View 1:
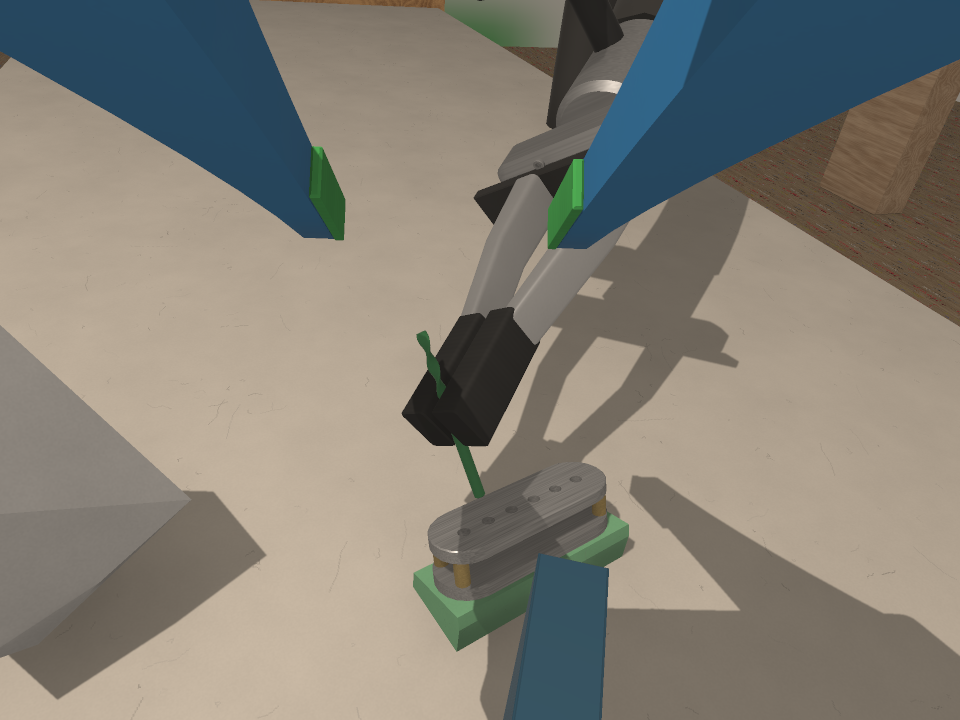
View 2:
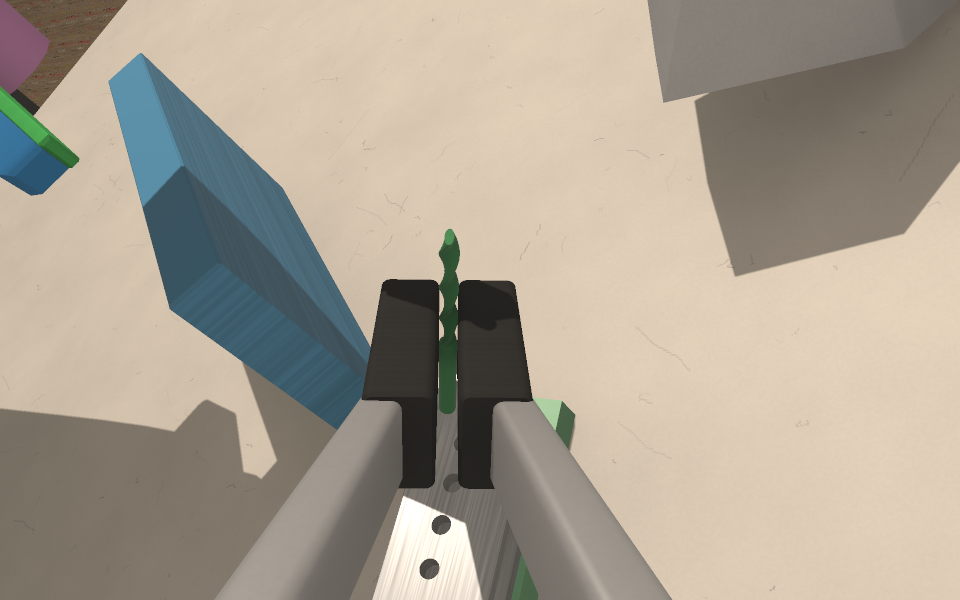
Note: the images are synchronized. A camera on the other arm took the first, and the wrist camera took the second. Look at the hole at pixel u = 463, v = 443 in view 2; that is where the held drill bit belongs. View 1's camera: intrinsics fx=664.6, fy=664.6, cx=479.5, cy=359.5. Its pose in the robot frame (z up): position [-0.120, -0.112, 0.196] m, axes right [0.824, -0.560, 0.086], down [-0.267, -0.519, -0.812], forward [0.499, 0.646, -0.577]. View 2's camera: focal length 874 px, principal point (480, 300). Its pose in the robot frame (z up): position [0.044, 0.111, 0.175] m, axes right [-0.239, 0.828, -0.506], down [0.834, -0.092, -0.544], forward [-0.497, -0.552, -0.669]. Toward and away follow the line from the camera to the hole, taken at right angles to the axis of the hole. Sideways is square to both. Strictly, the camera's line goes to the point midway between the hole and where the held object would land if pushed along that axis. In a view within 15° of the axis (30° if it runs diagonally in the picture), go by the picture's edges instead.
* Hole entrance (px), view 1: (488, 520)
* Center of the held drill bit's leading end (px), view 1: (480, 495)
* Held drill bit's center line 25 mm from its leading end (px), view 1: (454, 423)
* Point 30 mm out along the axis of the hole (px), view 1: (479, 437)
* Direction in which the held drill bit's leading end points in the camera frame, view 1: [0.32, 0.92, 0.21]
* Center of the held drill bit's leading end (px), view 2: (447, 407)
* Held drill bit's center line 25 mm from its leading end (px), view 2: (448, 340)
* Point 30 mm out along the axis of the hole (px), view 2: (426, 379)
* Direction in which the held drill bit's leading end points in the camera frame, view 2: [-0.04, 0.61, 0.79]
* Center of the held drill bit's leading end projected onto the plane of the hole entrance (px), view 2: (460, 430)
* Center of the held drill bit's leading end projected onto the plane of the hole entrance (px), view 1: (483, 526)
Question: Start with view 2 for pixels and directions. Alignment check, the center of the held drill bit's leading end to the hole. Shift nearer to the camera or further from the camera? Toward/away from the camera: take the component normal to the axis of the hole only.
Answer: Nearer
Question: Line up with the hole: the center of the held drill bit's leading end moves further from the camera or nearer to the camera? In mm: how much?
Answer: 3.3 mm nearer
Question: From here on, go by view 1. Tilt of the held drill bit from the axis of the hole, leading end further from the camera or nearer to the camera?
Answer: Nearer
